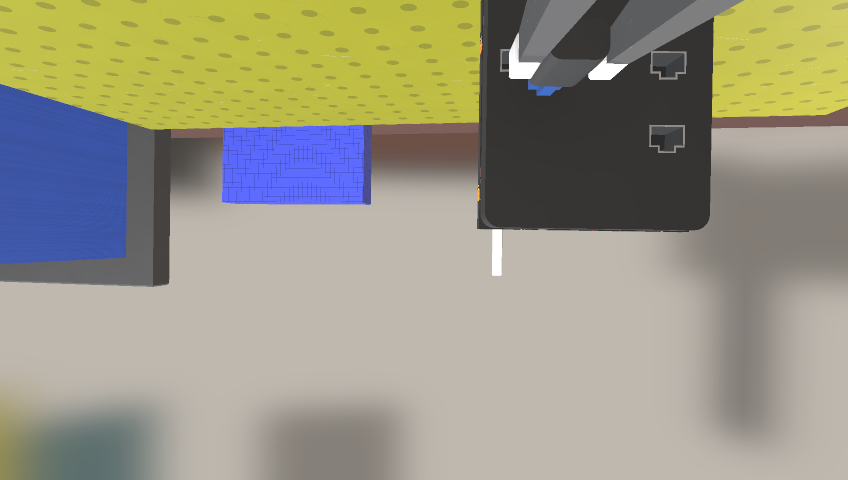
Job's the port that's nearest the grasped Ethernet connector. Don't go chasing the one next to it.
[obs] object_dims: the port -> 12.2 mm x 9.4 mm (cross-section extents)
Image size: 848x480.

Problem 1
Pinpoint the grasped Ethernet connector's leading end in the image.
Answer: [543, 80]
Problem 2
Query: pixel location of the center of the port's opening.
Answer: [518, 60]
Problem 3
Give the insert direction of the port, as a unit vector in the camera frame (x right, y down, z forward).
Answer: [0.00, -0.01, 1.00]
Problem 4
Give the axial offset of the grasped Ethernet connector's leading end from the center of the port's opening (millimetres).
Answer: 5.1 mm
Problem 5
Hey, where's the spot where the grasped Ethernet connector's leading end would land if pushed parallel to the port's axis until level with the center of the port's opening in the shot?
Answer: [540, 84]
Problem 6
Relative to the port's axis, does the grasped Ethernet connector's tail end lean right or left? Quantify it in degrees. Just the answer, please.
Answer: 0 degrees
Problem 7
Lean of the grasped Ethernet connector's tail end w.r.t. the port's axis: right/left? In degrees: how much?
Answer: 0 degrees
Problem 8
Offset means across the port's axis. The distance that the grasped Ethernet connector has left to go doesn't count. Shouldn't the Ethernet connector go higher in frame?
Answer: Yes
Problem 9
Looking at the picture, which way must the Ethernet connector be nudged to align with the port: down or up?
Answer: Up
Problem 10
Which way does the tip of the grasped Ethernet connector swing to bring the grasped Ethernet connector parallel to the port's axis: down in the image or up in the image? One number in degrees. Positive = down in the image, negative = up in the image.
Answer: 2
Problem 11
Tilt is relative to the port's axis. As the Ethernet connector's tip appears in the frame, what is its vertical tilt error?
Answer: Tip tilted up
